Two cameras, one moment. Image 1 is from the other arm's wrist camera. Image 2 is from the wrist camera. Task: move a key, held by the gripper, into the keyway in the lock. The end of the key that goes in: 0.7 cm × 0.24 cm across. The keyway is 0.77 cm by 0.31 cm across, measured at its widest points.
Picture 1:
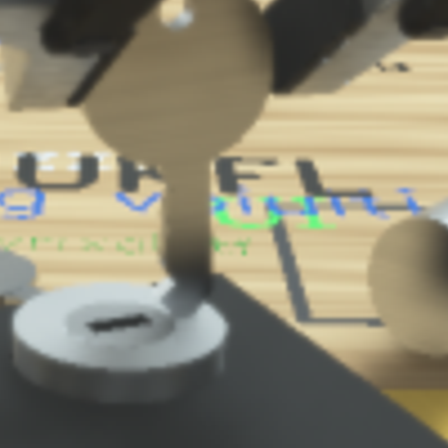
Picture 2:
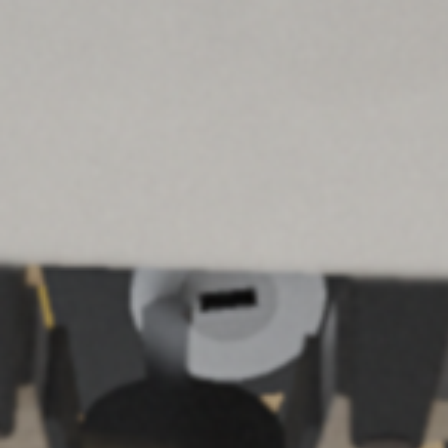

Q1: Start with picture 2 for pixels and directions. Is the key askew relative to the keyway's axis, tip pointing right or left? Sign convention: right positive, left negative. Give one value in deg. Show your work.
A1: Tip at (167, 303)
20 mm back along its center line: (176, 391)
If it were straight, that would be at (163, 391)
The difference has a component of 13.1 px right
At about 8.44 px/mm, that's 13.1 / 8.44 = 1.6 mm
Its back end leans asin(1.6 / 20) = 5° that way, so its tip points left
Final answer: -5
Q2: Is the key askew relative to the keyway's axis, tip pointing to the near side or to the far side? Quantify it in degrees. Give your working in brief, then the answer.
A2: If it were straight, the key would be seen about 31° from end-on
It's seen about 31° from end-on
Its back end leans 31 - 31 = 0°
Final answer: 0°
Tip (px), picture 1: (181, 313)
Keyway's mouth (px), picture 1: (119, 323)
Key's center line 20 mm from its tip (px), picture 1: (177, 155)
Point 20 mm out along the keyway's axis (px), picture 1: (126, 162)
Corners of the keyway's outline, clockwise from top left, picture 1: (84, 323), (143, 314), (154, 323), (95, 333)
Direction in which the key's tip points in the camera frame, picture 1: [0.07, 0.96, 0.28]
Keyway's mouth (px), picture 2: (228, 299)
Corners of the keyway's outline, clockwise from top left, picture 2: (197, 292), (256, 286), (258, 306), (200, 312)
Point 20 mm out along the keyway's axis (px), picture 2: (230, 387)
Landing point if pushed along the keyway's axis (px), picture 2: (167, 302)
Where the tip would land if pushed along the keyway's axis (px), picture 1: (181, 315)
